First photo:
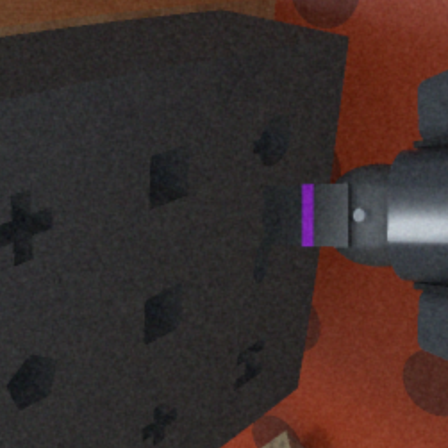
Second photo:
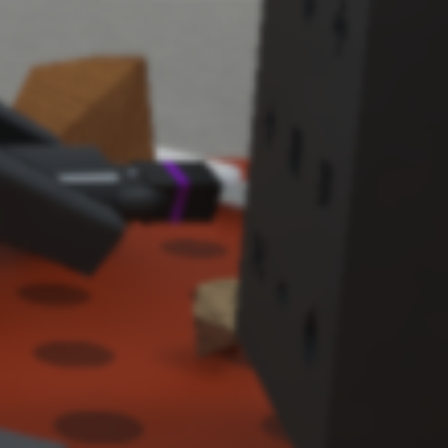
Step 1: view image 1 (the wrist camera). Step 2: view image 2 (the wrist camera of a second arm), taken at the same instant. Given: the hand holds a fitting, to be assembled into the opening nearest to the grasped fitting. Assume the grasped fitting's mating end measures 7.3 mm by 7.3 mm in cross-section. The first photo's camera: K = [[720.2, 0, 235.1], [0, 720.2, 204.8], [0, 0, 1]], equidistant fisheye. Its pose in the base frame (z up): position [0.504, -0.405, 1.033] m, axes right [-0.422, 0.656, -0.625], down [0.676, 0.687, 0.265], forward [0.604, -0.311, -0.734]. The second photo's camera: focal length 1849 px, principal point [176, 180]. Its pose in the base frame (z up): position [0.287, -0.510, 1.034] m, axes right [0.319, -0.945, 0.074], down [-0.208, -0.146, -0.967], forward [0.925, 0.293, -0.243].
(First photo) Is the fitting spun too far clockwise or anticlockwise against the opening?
clockwise

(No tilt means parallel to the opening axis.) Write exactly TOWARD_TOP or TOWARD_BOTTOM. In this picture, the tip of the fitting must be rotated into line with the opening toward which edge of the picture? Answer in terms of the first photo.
TOWARD_TOP

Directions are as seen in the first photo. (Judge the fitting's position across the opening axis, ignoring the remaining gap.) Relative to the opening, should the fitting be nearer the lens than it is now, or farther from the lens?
Nearer

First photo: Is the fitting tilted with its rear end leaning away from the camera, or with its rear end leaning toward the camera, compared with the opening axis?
Toward

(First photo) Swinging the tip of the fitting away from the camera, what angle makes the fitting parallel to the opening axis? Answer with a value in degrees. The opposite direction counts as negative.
-12
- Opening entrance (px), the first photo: [169, 176]
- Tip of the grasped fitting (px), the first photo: [280, 215]
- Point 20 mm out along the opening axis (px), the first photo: [283, 222]
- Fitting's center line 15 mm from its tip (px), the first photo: [379, 215]
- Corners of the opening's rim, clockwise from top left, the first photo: [150, 156], [190, 143], [187, 195], [148, 210]
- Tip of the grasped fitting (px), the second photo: [210, 191]
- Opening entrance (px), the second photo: [324, 186]
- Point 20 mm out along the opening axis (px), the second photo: [201, 182]
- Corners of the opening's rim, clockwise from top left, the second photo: [321, 155], [333, 168], [328, 218], [317, 204]
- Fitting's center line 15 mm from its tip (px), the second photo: [125, 192]
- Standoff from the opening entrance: 18 mm
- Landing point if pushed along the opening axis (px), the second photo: [324, 195]
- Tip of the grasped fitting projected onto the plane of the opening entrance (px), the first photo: [176, 174]
